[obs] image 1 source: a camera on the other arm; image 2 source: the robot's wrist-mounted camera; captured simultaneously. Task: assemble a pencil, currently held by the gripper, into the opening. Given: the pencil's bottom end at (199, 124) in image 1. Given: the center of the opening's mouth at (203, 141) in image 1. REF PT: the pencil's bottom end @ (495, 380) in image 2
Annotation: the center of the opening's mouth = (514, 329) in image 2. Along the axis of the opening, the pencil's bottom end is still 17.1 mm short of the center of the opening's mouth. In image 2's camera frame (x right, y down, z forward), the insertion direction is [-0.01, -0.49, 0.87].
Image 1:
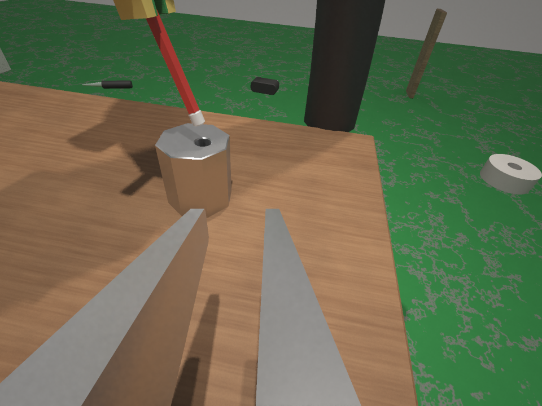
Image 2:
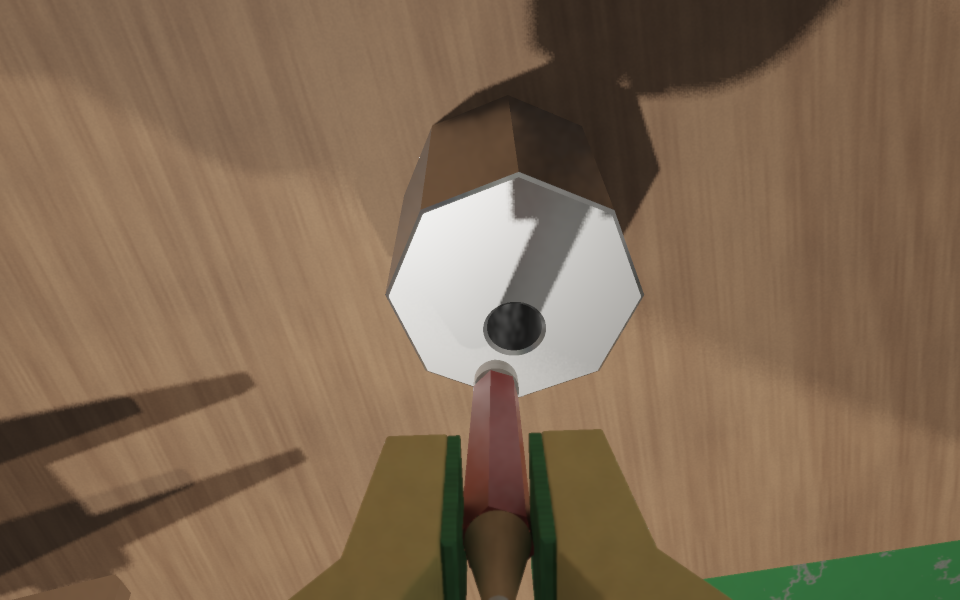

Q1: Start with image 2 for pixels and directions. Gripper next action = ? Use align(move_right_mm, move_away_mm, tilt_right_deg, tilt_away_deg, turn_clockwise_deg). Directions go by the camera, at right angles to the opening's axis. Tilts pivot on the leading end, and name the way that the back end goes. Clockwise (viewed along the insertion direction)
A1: align(4.8, -1.6, 0, 21, 0)

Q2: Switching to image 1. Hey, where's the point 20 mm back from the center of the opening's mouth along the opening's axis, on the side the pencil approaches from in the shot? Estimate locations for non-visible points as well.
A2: (200, 117)

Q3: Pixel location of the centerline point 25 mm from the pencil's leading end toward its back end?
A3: (184, 89)

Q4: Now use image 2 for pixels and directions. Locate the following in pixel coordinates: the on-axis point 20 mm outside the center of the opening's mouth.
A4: (519, 380)

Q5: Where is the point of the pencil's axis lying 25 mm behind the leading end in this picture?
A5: (496, 414)

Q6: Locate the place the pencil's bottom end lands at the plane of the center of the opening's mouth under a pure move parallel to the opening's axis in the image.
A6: (493, 336)

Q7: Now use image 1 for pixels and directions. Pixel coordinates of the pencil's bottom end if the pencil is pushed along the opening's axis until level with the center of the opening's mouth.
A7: (201, 145)
